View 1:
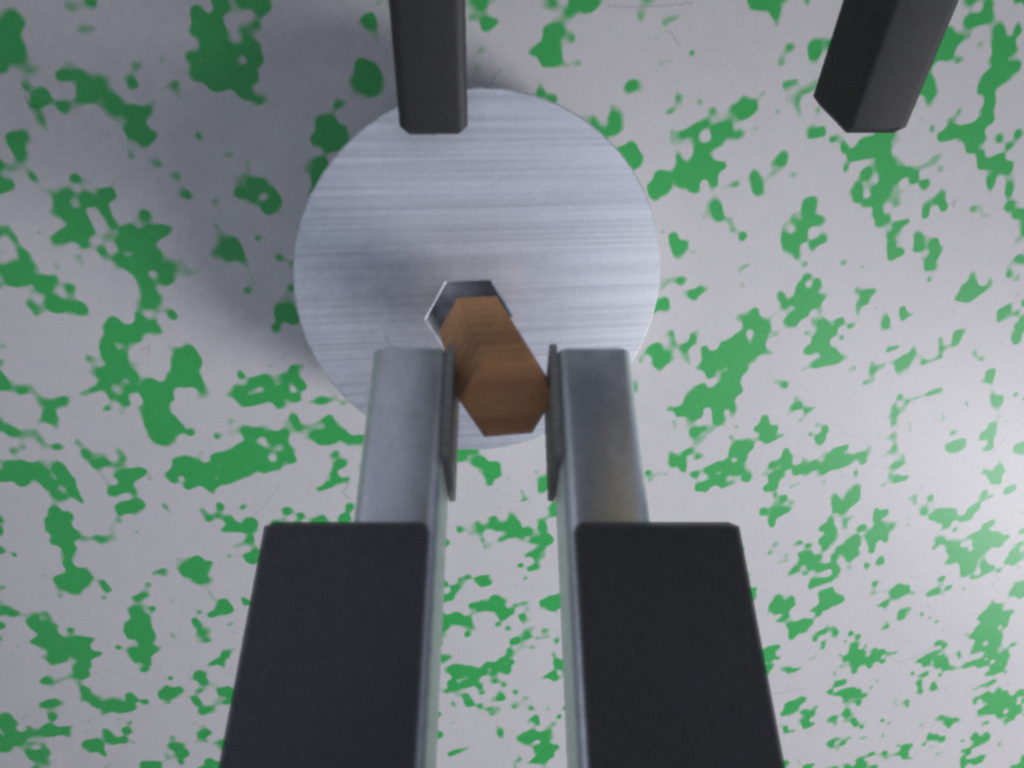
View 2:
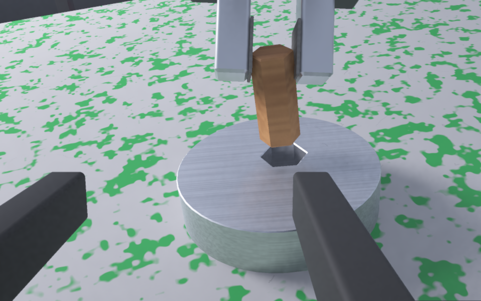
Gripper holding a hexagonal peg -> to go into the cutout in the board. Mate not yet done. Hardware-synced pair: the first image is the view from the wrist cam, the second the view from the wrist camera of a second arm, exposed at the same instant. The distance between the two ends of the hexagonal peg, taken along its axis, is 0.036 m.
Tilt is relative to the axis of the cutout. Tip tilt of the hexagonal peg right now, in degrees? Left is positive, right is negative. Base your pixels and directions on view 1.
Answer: +2°

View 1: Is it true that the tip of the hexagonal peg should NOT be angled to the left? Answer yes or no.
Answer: yes

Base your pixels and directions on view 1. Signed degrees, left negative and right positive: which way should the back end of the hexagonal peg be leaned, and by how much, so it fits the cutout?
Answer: -2°

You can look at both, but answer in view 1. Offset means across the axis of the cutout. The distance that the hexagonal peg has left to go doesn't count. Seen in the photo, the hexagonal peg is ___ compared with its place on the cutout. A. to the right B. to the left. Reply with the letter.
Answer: A

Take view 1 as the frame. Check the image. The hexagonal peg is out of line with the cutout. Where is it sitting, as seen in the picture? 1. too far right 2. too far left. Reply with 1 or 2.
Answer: 1

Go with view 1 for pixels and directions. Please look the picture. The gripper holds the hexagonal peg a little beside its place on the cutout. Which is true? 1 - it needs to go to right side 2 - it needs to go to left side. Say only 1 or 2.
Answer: 2
